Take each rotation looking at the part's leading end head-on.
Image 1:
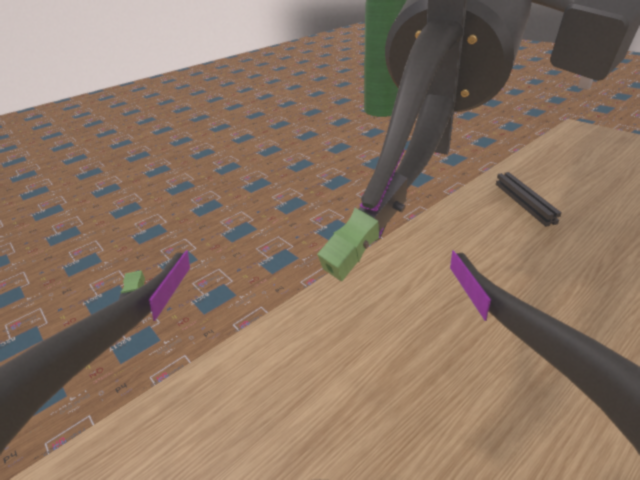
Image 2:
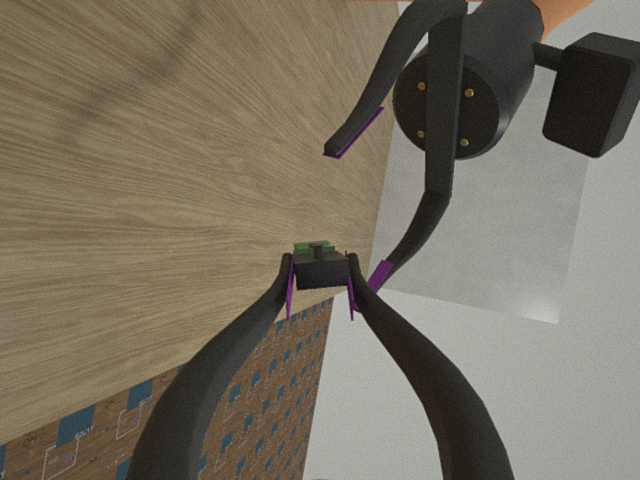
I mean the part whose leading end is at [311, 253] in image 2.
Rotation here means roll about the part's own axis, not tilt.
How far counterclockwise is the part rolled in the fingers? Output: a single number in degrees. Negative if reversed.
-5
